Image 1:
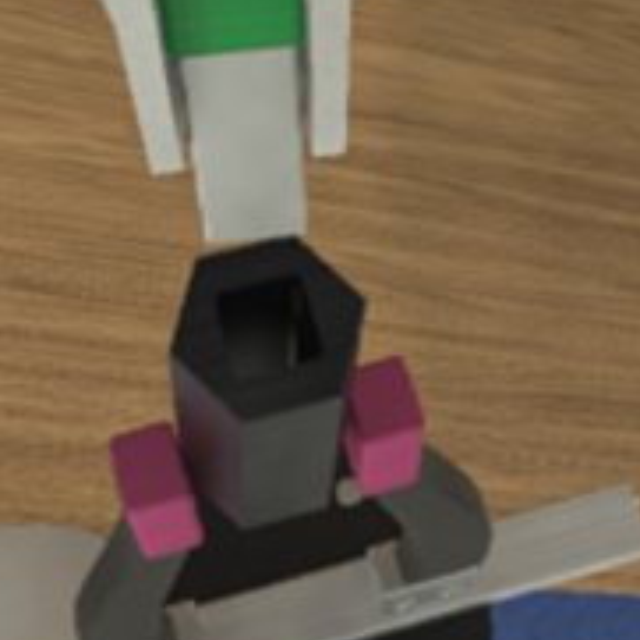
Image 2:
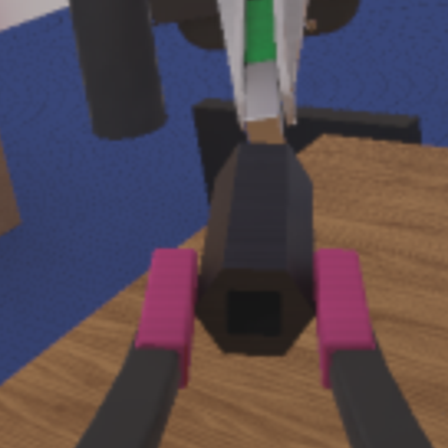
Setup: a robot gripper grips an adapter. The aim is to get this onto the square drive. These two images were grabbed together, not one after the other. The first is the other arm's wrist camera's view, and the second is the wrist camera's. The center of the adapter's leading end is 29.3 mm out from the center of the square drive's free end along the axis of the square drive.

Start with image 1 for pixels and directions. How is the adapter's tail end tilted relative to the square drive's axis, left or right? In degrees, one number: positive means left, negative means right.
2
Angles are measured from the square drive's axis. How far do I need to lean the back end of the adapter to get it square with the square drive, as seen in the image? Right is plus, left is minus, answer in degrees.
2°
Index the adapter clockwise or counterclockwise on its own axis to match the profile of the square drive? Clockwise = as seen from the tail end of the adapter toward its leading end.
Counterclockwise
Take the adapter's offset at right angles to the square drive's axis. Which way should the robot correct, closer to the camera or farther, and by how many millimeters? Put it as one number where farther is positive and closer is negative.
+3 mm
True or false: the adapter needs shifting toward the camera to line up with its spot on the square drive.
False
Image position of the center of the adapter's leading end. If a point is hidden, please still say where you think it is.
(268, 325)
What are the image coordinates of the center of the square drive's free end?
(252, 193)
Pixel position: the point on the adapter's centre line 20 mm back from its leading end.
(266, 382)
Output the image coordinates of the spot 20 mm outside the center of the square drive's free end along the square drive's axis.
(260, 268)
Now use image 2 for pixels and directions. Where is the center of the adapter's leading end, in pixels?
(263, 179)
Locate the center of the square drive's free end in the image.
(264, 133)
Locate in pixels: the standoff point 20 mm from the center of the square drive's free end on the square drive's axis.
(264, 170)
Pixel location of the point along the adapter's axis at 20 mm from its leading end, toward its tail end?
(260, 228)
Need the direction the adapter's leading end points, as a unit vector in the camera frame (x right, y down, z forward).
[0.04, -0.38, 0.92]
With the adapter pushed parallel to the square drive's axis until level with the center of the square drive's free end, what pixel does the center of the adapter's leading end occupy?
(263, 123)
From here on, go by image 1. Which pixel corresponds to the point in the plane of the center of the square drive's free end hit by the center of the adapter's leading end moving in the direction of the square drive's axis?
(257, 222)
